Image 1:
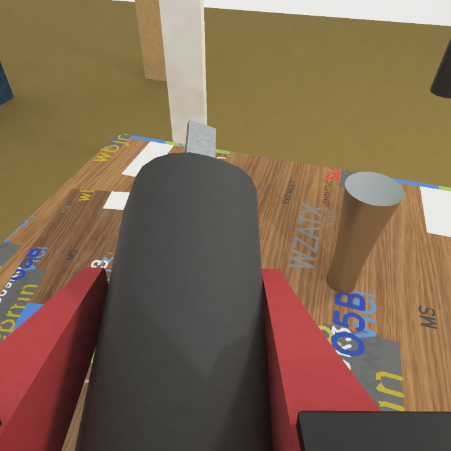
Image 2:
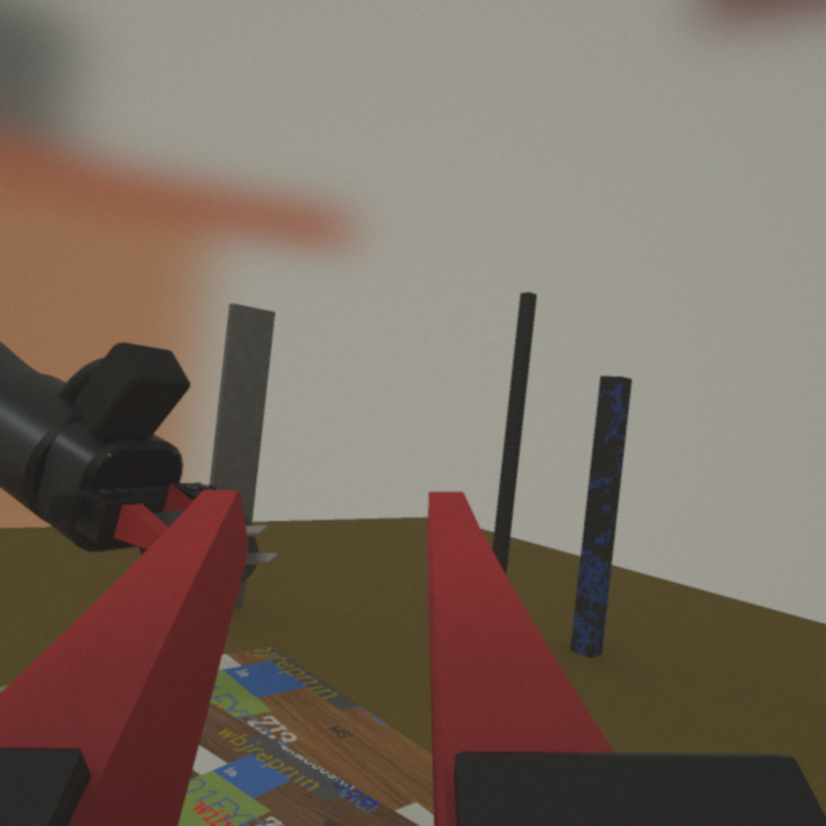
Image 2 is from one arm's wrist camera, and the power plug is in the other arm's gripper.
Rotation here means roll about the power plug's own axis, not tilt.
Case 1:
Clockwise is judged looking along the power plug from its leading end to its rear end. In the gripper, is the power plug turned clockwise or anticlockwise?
Anticlockwise
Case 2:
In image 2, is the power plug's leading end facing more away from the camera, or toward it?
Toward
